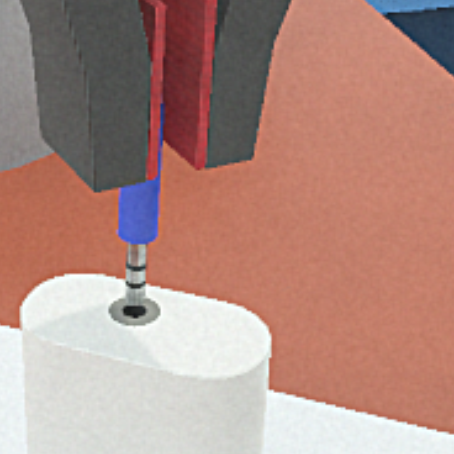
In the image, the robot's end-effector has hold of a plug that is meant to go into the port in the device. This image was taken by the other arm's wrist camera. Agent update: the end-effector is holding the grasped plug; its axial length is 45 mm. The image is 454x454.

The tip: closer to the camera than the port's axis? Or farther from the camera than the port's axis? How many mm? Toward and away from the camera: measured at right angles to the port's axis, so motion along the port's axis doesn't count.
2 mm farther
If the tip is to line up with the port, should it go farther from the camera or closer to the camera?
closer
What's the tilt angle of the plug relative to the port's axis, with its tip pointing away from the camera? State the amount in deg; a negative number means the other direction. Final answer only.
-1
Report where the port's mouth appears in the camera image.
(134, 310)
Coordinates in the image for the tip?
(134, 303)
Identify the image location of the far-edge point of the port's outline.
(134, 303)
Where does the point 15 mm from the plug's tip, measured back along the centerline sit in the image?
(137, 228)
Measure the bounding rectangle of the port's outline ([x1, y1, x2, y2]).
[122, 303, 146, 318]
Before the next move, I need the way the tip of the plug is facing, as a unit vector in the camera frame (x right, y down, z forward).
[-0.02, 0.89, 0.46]
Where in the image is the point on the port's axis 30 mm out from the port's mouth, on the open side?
(135, 157)
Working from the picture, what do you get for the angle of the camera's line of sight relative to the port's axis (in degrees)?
55
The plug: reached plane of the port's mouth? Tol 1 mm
yes
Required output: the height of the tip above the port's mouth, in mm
0
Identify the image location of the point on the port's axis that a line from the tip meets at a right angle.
(134, 310)
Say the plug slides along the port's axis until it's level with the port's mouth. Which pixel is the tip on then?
(134, 304)
